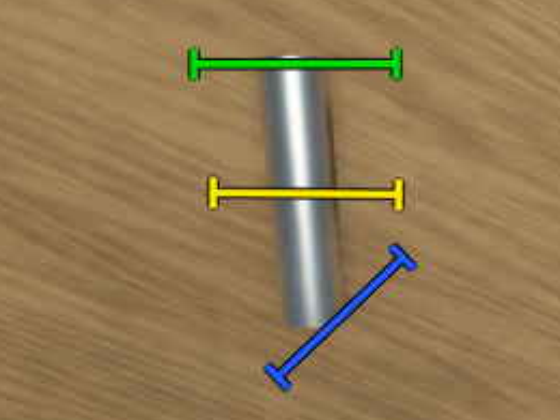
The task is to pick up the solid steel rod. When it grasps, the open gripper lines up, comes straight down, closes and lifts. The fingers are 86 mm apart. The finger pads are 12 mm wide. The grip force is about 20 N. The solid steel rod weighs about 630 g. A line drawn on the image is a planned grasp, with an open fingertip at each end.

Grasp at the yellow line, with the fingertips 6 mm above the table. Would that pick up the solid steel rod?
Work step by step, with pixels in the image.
Open fingertips: (213, 192) and (398, 194)
Way in: clear.
The fingers overlap it by 25 mm from their tips.
Width at the pads: 30 mm
Once gripped, the pads press on it head-on.
Weight: about 630 g
Center of mass: (303, 197), 1 mm horizontally from the middle of where it's gripped
The pads can hold that.
Answer: Yes
